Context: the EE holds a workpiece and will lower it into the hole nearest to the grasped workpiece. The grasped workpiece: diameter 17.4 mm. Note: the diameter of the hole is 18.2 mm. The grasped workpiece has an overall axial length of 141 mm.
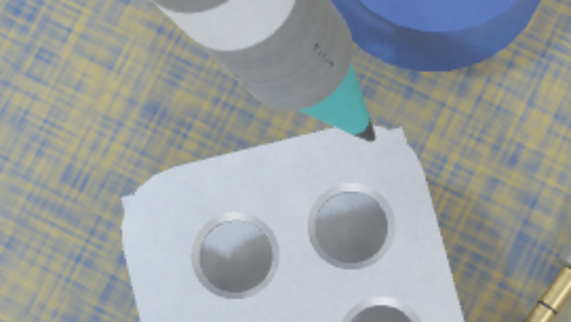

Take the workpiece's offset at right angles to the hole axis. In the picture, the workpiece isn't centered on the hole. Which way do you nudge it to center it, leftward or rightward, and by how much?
Leftward, 3 mm
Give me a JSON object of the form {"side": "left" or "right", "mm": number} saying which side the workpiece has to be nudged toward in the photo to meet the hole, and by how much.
{"side": "left", "mm": 3}
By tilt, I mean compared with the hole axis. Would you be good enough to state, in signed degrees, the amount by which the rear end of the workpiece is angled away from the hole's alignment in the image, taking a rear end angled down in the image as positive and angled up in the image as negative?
-4°
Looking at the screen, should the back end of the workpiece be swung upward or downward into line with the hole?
downward
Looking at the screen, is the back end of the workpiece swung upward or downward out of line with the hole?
upward
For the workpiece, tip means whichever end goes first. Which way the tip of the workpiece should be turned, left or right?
It should be turned to the left.
